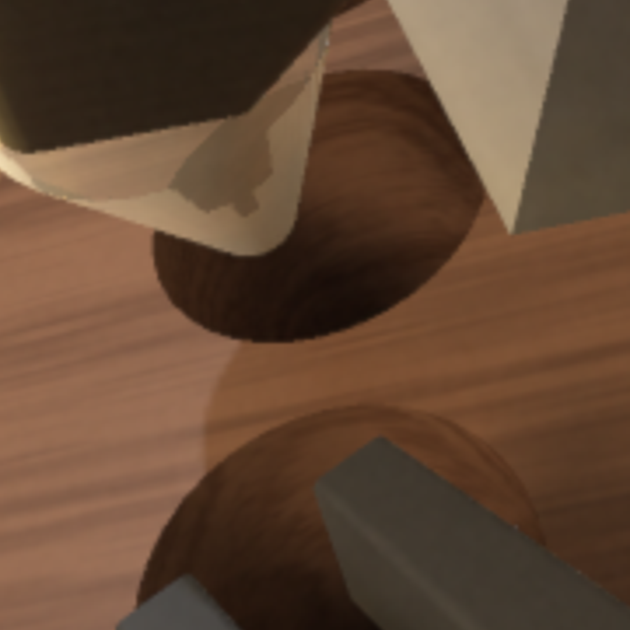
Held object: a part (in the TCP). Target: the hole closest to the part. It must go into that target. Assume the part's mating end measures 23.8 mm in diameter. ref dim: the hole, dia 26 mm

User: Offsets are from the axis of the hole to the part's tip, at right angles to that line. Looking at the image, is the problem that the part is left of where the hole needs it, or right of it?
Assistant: It's left of it.
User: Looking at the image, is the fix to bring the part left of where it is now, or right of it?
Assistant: The fix is to bring it right.
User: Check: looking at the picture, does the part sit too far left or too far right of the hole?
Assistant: Too far left
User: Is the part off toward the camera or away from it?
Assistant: toward
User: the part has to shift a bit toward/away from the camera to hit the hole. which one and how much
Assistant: away, 6.5 mm
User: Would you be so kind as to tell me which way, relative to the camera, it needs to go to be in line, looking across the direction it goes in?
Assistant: Away from the camera
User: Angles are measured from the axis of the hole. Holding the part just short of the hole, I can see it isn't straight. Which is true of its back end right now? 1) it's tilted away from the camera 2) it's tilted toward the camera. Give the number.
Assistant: 2
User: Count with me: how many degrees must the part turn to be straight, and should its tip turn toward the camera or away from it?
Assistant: 10 degrees, toward the camera.
